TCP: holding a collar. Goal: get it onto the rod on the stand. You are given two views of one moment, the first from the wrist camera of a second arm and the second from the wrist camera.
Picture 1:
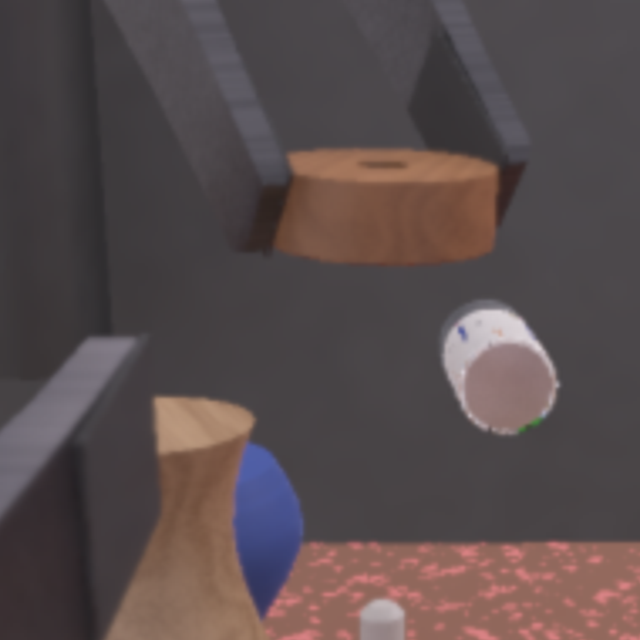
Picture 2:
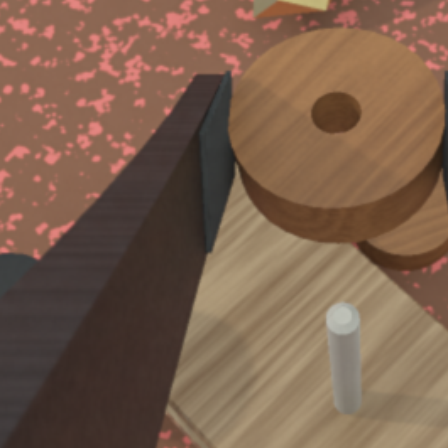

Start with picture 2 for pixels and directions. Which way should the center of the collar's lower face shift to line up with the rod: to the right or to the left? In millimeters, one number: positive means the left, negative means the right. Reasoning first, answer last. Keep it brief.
Bottom at (340,152), rod at (342,315)
Gap along the axis ≈ 53.6 mm
Pushed straight on, it lands at (347,294)
Its miss has a component of 6.0 px to the right
Scale that way ≈ 5.27 px/mm
Offset = 6.0 / 5.27 = 1.1 mm
Final answer: +1.1
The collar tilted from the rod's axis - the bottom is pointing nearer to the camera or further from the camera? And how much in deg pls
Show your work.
If it were straight, the collar would be seen about 30° from end-on
It's seen about 32° from end-on
Its upper end leans 32 - 30 = 2° further from the camera, so its bottom points nearer to the camera
Final answer: nearer, 2°
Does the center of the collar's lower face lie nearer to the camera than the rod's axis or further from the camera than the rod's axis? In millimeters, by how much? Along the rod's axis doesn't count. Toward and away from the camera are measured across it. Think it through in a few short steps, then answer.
Picture 2: bottom at (340,152), rod at (342,315)
Picture 1: bottom at (381,243), rod at (381,604)
Let g be the gap along the axis, d the offset away from picture 2's camera, and s the offset to the right in picture 2
s ≈ 1.1 mm
In picture 2 it looks 23.6 mm out along the axis: 0.37 g + 0.93 d - 0.01 s = 23.6
In picture 1 it looks 48.2 mm out along the axis: 0.93 g - 0.33 d - 0.18 s = 48.2
Solving: g = 53.5 mm, d = 4.1 mm
Final answer: further, 4.1 mm
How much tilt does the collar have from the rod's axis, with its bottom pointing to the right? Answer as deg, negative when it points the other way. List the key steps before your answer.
Bottom at (340,152)
10 mm back along its center line: (336,115)
If it were straight, that would be at (338,116)
The difference has a component of 2.4 px to the left
At about 7.17 px/mm, that's 2.4 / 7.17 = 0.3 mm
Its upper end leans asin(0.3 / 10) = 2° that way, so its bottom points to the right
Final answer: +2
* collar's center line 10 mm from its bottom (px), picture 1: (383,169)
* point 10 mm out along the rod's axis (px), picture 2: (341,294)
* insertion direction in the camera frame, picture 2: [0.01, 0.55, 0.83]
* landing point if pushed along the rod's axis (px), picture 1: (389,615)
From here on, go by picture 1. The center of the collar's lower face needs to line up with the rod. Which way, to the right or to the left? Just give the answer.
left
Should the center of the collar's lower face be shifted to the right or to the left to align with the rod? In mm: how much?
left, 1.0 mm
